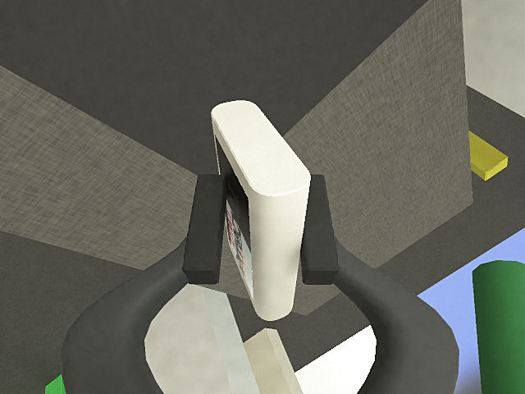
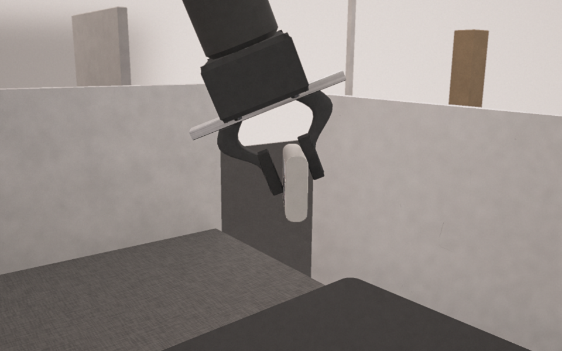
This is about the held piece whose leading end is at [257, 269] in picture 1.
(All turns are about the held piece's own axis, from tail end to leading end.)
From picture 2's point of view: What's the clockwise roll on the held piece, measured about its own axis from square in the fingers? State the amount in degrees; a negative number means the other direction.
+22

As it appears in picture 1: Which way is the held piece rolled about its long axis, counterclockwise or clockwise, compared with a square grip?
Counterclockwise

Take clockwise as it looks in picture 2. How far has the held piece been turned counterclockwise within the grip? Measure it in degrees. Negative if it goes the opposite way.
-22

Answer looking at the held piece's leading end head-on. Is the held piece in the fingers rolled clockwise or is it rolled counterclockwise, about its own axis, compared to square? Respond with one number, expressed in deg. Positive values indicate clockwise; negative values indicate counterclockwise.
+22
